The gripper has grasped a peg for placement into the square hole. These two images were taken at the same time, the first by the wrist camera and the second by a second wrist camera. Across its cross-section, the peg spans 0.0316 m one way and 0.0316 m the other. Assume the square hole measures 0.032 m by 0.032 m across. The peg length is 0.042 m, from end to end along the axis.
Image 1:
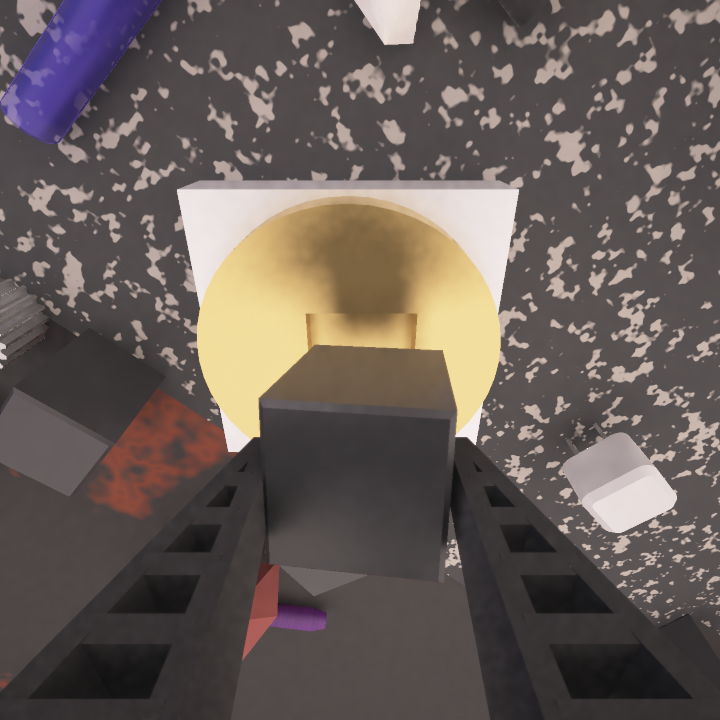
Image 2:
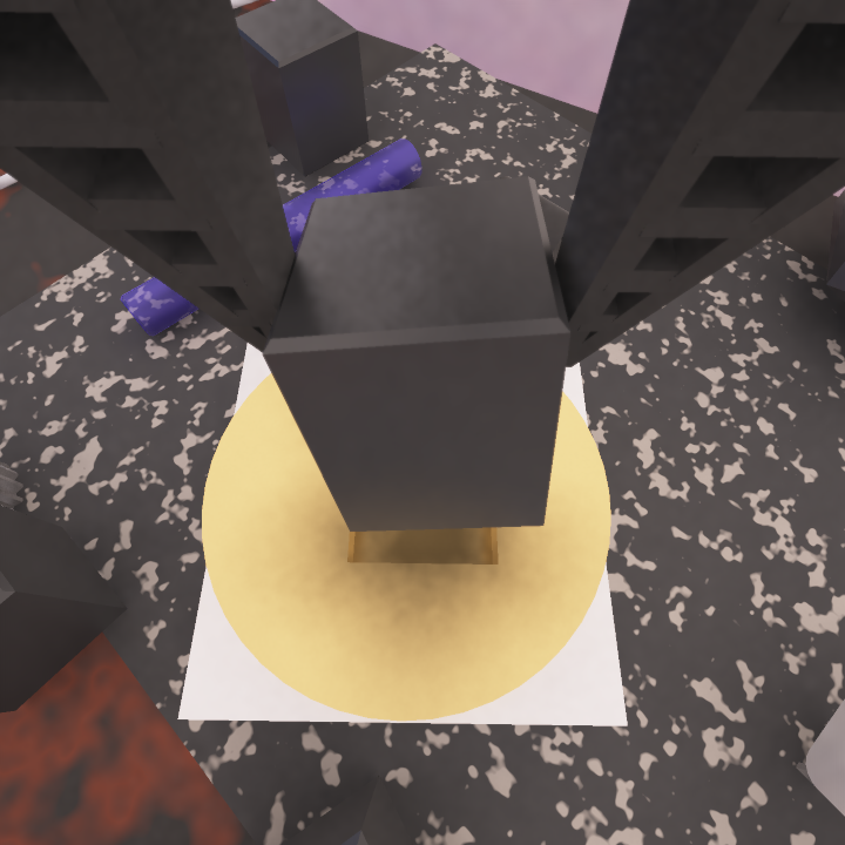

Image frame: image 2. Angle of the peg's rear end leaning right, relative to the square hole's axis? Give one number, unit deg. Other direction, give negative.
-8.2

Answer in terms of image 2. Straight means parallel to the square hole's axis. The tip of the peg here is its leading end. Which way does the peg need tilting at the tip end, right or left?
Left

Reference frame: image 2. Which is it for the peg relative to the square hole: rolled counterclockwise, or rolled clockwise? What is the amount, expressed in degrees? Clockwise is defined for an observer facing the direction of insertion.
0.0°

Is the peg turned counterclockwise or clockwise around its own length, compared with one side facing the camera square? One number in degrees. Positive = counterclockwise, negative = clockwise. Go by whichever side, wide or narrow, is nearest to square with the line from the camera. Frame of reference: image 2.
-6.7

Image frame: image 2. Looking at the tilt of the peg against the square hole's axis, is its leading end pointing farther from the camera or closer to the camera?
closer

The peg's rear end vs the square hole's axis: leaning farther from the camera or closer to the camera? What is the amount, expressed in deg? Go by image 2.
farther, 14.2°
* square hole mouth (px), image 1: [361, 362]
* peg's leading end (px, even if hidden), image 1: [376, 406]
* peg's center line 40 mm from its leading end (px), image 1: [355, 489]
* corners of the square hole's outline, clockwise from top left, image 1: [305, 313], [417, 313], [411, 405], [311, 405]
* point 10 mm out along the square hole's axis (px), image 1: [361, 379]
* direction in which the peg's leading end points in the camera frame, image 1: [0.13, -0.25, 0.96]
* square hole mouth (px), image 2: [423, 490]
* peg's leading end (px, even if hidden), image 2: [445, 453]
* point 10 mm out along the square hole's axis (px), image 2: [424, 476]
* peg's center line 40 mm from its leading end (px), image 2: [418, 264]
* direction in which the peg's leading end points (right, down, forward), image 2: [0.12, 0.63, 0.77]
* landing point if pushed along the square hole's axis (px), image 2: [440, 490]
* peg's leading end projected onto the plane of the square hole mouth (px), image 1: [374, 362]
